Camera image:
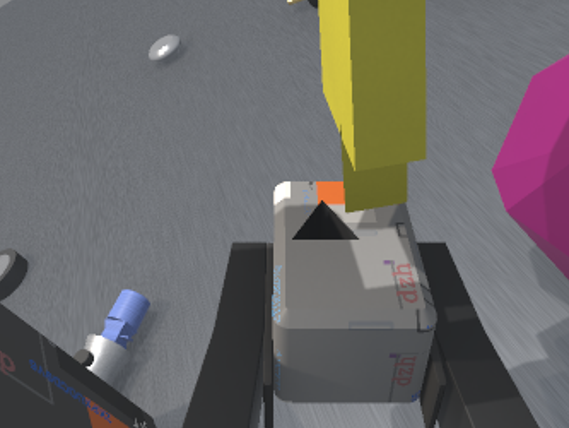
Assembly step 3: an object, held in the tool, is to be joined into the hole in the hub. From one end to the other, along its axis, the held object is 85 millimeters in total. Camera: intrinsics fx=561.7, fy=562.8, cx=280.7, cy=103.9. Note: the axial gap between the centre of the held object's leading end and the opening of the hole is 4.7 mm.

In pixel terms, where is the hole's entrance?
[324, 225]

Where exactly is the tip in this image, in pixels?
[371, 196]

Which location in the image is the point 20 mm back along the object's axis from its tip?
[369, 115]

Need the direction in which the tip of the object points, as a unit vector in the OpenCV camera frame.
[0.11, 0.84, 0.52]

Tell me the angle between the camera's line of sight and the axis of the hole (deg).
46.0°

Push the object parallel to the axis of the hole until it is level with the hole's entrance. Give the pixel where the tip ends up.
[369, 213]

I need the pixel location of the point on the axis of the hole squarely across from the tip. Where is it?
[325, 208]

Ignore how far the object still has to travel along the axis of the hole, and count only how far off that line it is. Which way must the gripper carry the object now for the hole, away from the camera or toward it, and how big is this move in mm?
Toward the camera, 4.9 mm.

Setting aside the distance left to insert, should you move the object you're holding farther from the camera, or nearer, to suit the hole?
Nearer

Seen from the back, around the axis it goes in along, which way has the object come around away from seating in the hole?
Counterclockwise

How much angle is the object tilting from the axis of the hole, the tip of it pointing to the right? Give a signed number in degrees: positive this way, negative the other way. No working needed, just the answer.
6.2

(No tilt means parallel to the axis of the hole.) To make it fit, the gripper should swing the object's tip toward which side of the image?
Left

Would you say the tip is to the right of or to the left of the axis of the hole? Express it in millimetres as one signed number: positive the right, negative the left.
9.0
